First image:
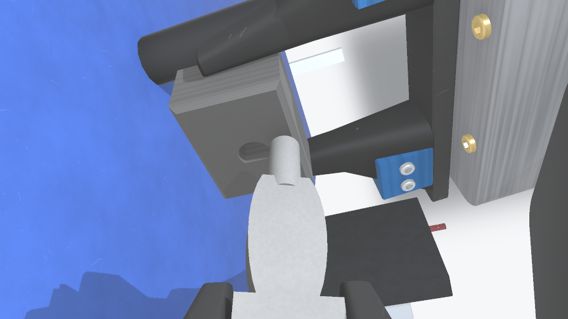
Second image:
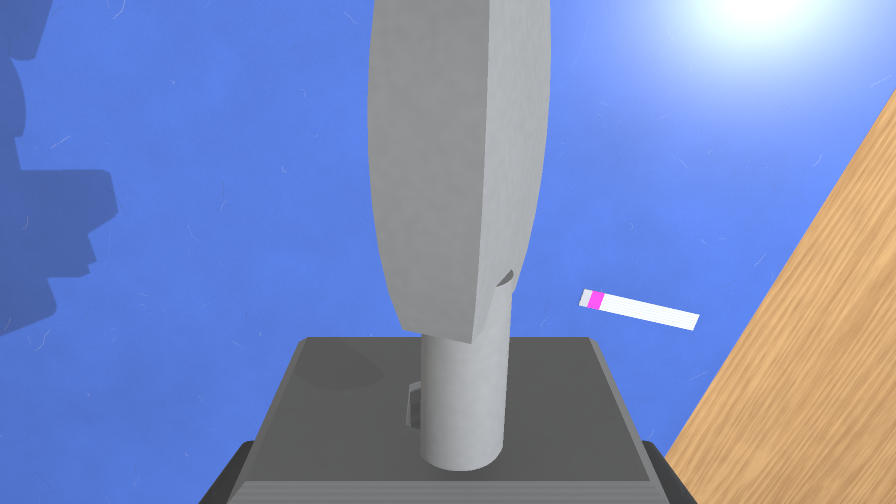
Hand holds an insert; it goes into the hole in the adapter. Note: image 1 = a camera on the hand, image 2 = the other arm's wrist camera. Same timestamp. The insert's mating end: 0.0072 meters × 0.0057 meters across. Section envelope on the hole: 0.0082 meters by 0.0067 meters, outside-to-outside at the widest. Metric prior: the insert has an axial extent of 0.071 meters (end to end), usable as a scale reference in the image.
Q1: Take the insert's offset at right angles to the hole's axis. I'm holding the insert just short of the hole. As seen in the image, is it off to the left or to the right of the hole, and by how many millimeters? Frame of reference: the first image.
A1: To the right, 7.3 mm

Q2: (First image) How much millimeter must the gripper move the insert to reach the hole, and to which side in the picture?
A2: 7.3 mm to the left

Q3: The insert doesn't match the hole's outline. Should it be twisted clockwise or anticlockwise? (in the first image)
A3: anticlockwise

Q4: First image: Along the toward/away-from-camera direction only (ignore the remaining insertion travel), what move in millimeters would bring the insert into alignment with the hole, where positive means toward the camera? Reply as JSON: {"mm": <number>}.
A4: {"mm": -4.2}

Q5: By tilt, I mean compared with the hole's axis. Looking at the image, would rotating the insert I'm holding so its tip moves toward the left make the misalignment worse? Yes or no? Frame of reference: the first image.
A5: No

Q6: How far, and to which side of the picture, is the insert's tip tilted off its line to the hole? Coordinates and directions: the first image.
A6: 2° to the right
